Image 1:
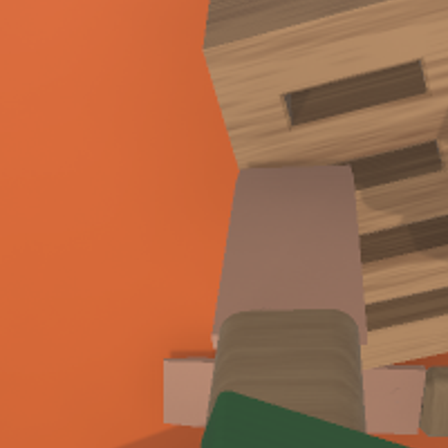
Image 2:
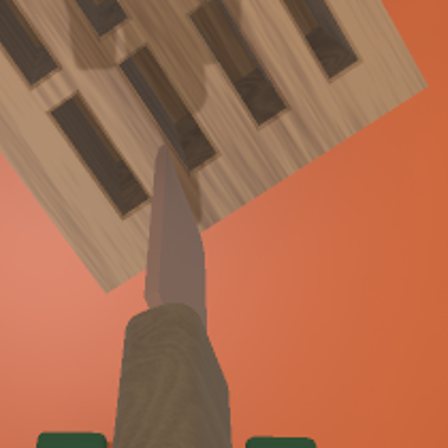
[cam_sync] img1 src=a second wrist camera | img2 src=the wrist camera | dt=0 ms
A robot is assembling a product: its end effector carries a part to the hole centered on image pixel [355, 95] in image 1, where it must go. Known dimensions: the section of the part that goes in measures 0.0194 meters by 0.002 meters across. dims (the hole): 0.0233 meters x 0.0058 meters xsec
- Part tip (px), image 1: (295, 169)
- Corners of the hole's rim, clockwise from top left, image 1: (283, 96), (421, 61), (427, 94), (292, 128)
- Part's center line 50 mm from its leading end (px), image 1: (290, 295)
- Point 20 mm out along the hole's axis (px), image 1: (362, 145)
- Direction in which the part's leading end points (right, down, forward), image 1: [0.06, -0.48, 0.87]
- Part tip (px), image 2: (180, 192)
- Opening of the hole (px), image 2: (100, 157)
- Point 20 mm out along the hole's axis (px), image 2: (103, 188)
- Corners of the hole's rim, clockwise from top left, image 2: (49, 113), (77, 94), (149, 199), (123, 216)
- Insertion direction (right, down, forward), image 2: [-0.03, -0.43, 0.90]
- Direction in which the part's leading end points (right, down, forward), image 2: [0.06, -0.48, 0.87]
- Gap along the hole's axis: 4.0 mm
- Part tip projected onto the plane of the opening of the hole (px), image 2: (179, 186)
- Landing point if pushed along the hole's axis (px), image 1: (295, 159)
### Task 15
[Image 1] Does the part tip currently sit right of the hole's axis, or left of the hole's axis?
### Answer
Left
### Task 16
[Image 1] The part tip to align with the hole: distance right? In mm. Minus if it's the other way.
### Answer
11.1
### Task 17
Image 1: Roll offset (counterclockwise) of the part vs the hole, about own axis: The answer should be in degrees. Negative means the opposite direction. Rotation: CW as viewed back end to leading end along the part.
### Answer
-12
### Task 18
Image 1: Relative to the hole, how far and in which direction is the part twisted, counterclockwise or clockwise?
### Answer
It's twisted 12° clockwise.
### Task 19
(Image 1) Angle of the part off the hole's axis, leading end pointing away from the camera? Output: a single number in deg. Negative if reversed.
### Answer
6
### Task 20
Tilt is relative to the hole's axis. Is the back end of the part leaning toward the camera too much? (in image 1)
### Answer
Yes
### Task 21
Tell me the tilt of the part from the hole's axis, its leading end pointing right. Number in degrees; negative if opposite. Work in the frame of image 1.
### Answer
1
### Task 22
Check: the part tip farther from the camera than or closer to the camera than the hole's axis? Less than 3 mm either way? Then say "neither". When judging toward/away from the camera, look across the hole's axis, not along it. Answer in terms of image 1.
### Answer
Farther
